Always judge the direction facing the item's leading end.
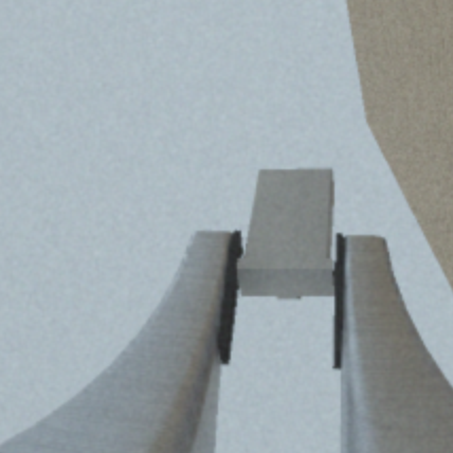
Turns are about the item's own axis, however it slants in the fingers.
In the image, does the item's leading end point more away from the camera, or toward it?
away
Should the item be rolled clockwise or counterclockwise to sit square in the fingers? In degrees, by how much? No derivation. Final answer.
counterclockwise, 5°
